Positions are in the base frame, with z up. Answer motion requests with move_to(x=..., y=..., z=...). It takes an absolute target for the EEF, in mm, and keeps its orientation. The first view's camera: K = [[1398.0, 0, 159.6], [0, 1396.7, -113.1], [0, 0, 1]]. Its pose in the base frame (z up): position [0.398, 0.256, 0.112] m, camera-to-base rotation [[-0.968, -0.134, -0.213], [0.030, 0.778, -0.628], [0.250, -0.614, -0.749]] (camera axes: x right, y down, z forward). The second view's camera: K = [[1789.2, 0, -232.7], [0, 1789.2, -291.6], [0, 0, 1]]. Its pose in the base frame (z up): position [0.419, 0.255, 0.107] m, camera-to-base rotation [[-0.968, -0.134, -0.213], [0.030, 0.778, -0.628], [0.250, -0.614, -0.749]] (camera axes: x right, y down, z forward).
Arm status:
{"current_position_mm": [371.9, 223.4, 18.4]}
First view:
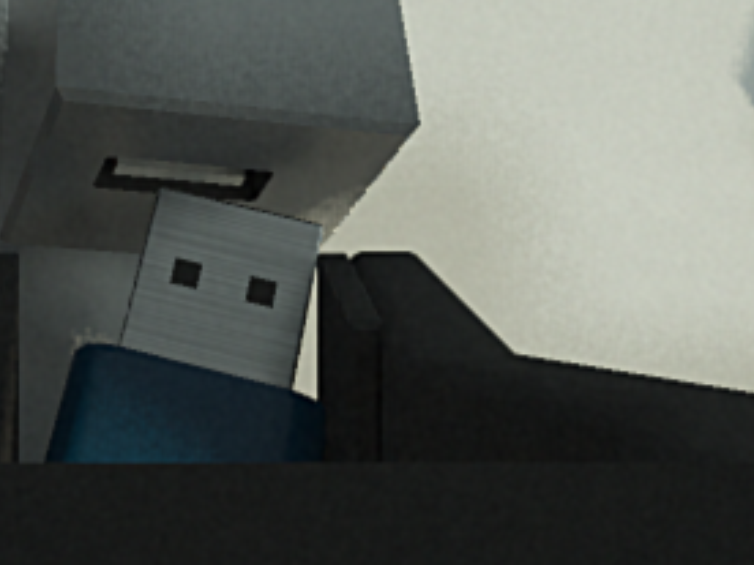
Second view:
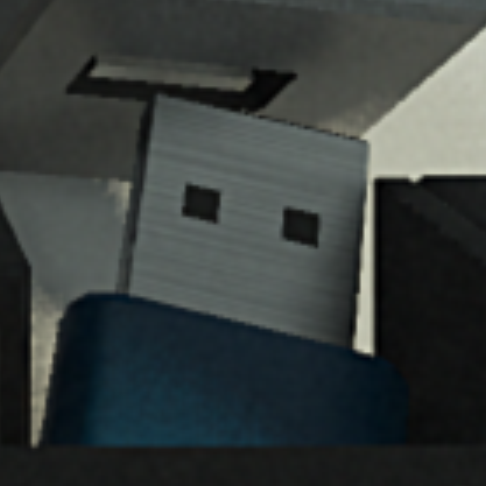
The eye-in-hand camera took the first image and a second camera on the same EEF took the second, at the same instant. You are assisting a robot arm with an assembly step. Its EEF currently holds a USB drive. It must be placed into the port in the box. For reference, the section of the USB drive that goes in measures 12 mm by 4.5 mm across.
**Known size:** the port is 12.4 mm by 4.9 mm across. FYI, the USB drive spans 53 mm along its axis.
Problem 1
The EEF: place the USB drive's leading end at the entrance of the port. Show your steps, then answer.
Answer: Now at [371.9, 223.4, 18.4]
Move by [4.3, -2.0, 0.6]
x: 371.9 + 4.3 = 376.2
y: 223.4 - 2.0 = 221.4
z: 18.4 + 0.6 = 19.0
Answer: move_to(x=376.2, y=221.4, z=19.0)
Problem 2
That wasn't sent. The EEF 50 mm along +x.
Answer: move_to(x=421.9, y=223.4, z=18.4)
